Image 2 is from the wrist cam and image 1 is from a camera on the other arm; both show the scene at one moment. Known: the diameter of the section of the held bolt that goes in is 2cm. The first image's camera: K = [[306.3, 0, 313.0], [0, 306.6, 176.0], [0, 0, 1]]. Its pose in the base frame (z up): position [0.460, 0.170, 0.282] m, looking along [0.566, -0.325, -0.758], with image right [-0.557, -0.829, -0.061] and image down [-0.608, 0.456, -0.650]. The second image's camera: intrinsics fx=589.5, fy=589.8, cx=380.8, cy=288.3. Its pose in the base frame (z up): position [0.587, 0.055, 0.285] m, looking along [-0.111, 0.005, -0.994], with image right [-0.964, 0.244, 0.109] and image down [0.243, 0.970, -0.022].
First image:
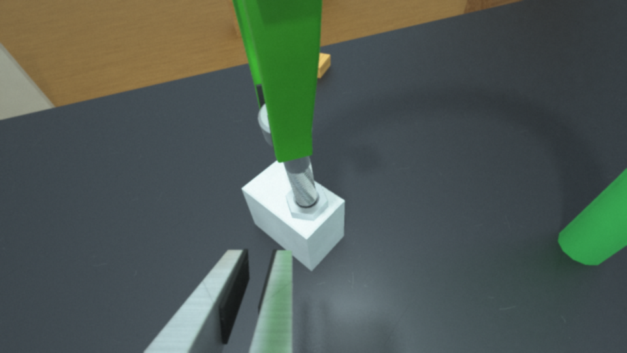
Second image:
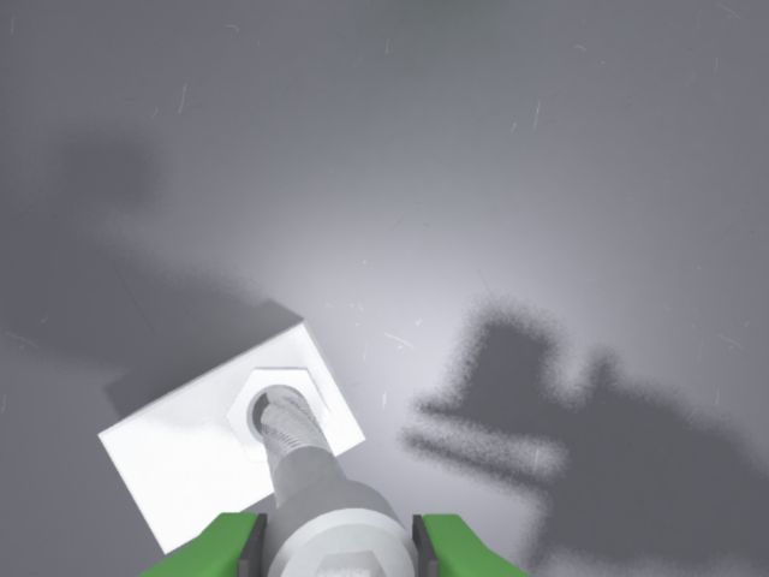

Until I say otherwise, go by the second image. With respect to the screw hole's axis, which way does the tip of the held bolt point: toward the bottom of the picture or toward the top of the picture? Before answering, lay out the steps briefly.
Tip at [287, 421]
50 mm back along its center line: [304, 471]
If it were straight, that would be at [278, 456]
The difference has a component of 17.1 px toward the bottom of the picture
At about 3.49 px/mm, that's 17.1 / 3.49 = 4.9 mm
Its back end leans asin(4.9 / 50) = 6° that way, so its tip points toward the top of the picture
Answer: Up
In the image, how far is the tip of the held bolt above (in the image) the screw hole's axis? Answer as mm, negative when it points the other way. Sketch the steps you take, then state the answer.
Tip at [287, 421], screw hole at [278, 415]
Gap along the axis ≈ 6.3 mm
Pushed straight in, it lands at [287, 418]
Its miss has a component of 2.3 px toward the bottom of the picture
Scale that way ≈ 2.63 px/mm
Offset = 2.3 / 2.63 = 0.9 mm
Answer: -0.9
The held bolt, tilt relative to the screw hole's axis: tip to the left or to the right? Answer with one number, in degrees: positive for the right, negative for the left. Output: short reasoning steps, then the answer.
Tip at [287, 421]
50 mm back along its center line: [304, 471]
If it were straight, that would be at [278, 456]
The difference has a component of 26.5 px to the right
At about 3.5 px/mm, that's 26.5 / 3.5 = 7.6 mm
Its back end leans asin(7.6 / 50) = 9° that way, so its tip points to the left
Answer: -9
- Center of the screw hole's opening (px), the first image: [306, 197]
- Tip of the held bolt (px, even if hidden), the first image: [306, 196]
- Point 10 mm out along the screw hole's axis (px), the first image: [305, 191]
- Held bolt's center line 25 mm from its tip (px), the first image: [302, 183]
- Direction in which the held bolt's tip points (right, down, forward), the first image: [0.10, 0.50, 0.86]
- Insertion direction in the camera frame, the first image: [0.06, 0.65, 0.76]
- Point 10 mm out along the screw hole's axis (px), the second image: [276, 421]
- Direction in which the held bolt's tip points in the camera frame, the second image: [-0.26, -0.08, 0.96]
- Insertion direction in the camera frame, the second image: [-0.11, 0.02, 0.99]
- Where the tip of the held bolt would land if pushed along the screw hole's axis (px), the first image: [306, 200]
